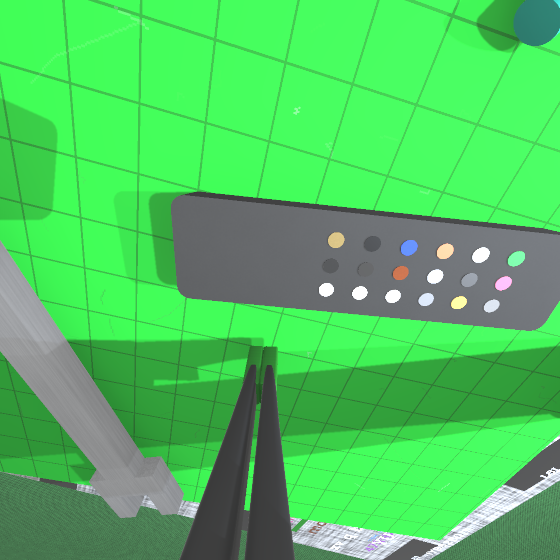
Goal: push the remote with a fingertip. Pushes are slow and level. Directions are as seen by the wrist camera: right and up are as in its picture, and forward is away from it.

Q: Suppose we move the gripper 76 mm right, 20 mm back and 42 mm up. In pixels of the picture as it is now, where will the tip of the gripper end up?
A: (409, 285)

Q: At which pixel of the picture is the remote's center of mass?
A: (367, 263)

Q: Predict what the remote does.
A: It slides, and turns counterclockwise by about 10° (seen from above).

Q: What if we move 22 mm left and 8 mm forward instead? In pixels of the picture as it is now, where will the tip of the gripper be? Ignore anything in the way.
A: (230, 351)

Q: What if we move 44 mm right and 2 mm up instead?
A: (338, 353)
